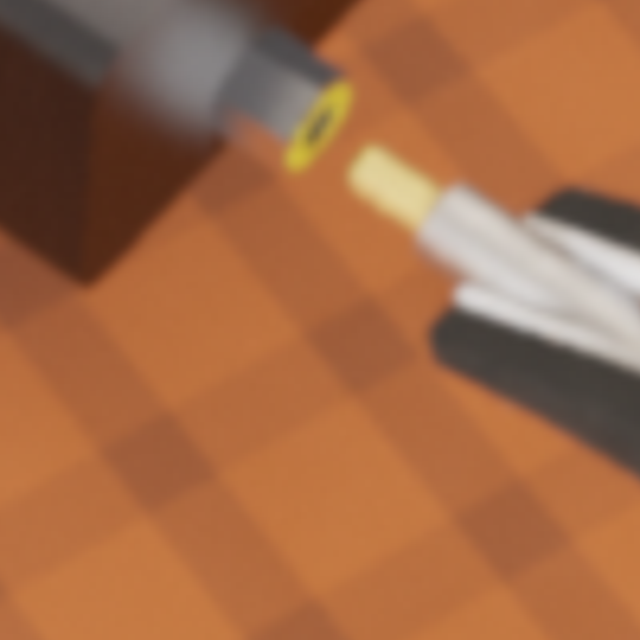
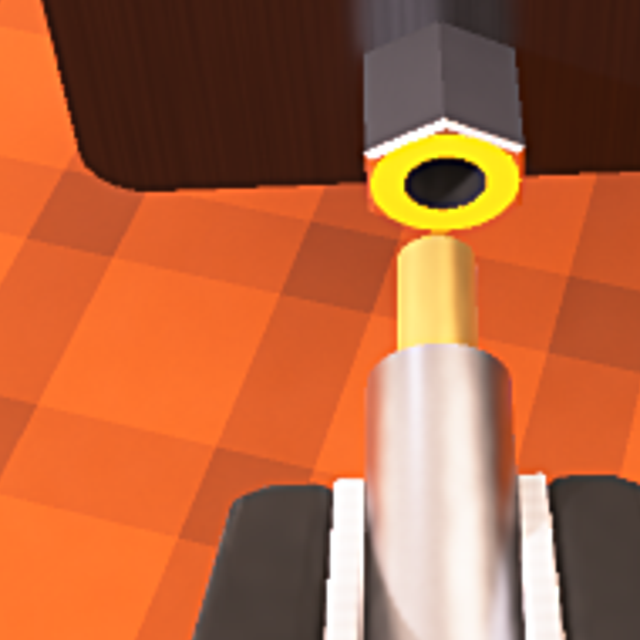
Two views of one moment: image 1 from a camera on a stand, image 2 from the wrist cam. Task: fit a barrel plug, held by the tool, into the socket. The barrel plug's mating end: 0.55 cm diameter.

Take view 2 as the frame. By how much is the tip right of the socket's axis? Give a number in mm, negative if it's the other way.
-0.9

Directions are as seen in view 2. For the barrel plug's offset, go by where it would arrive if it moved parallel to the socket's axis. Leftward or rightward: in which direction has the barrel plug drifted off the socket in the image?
Leftward

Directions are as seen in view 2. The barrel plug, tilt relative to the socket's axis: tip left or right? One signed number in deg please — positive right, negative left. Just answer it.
1

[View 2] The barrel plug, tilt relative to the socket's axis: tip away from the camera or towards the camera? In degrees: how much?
0°
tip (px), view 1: [359, 162]
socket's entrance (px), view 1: [318, 127]
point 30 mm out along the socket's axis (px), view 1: [545, 277]
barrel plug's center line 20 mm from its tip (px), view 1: [508, 266]
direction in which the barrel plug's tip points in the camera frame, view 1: [-0.76, -0.53, 0.38]
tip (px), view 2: [436, 250]
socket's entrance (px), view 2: [445, 183]
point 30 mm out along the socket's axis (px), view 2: [466, 563]
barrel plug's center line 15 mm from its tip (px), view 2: [440, 437]
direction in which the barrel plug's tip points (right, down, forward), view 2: [-0.05, -0.72, 0.70]
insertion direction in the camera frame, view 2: [-0.07, -0.71, 0.70]
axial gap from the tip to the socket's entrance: 6.1 mm
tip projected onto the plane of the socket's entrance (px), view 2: [432, 183]
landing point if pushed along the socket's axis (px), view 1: [313, 132]
